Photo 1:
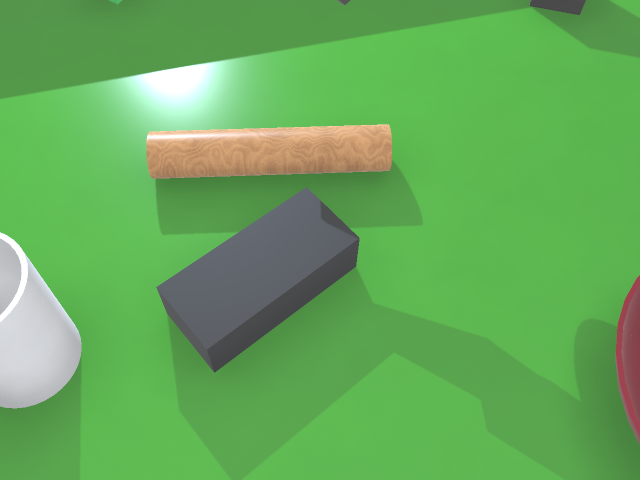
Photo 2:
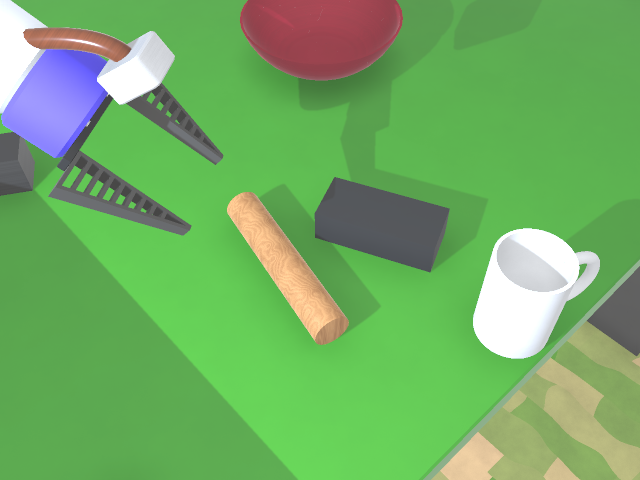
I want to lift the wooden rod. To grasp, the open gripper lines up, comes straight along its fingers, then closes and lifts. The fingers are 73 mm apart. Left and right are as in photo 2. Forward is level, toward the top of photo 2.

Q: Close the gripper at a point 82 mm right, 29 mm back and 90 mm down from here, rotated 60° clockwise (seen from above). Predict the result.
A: It slips out of the fingers as they lift.
